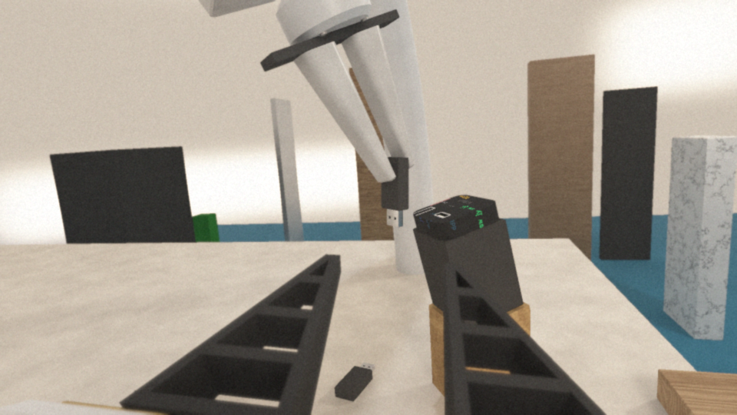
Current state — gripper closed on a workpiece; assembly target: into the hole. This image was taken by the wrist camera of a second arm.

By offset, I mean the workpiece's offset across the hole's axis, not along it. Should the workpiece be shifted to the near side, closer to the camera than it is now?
No
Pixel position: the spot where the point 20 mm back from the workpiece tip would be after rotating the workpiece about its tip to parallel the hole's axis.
(387, 198)
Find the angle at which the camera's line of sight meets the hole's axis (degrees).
73°
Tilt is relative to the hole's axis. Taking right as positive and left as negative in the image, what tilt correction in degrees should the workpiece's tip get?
15°
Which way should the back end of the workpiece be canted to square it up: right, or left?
It should be canted left.
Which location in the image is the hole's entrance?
(442, 214)
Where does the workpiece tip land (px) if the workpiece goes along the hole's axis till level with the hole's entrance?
(396, 232)
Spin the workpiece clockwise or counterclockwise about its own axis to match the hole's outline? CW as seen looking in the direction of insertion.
Clockwise
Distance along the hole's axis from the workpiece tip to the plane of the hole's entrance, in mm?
5 mm
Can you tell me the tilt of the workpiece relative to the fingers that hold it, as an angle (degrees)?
25°
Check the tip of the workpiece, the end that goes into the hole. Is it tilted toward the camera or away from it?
Toward the camera
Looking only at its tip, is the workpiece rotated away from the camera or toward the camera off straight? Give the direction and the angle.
Toward the camera, 5°
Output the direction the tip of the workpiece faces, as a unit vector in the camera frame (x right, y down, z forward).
[0.01, 0.99, 0.17]
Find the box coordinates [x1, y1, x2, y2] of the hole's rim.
[435, 212, 449, 217]
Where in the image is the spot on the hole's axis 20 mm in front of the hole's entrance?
(435, 188)
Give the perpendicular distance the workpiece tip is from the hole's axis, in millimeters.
37 mm
